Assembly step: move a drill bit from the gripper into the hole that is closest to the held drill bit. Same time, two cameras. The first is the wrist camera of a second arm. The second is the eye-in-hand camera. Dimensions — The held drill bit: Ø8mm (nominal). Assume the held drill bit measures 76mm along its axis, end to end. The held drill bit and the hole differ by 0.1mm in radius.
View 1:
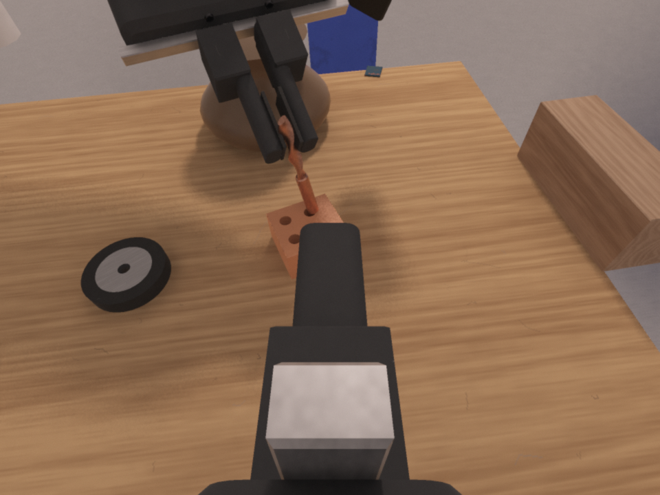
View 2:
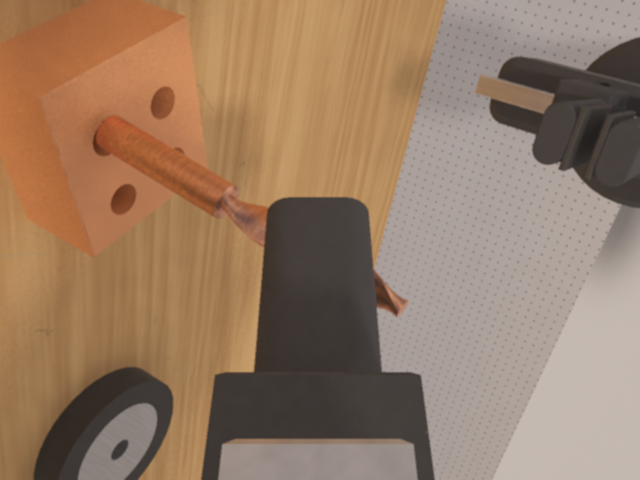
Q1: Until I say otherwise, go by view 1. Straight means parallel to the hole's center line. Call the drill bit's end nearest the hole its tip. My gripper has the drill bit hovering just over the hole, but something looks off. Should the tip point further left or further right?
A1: Further left.
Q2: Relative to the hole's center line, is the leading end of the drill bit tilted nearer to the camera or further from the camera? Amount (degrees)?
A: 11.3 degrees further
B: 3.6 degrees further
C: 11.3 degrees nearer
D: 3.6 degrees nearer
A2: B
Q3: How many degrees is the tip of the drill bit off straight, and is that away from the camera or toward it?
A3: 3.6°, away from the camera
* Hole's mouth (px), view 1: (309, 212)
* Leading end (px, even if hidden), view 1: (313, 210)
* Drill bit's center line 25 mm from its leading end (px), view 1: (304, 186)
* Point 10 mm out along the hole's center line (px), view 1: (308, 201)
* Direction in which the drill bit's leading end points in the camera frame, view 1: [0.18, 0.54, 0.82]
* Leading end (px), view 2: (107, 130)
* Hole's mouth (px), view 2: (107, 139)
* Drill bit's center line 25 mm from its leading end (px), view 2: (194, 183)
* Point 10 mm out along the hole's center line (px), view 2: (139, 154)
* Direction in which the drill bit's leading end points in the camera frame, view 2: [-0.83, -0.50, 0.26]
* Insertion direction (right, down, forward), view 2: [-0.83, -0.40, 0.38]
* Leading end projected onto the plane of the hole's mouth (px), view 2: (105, 129)
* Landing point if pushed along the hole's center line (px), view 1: (313, 211)
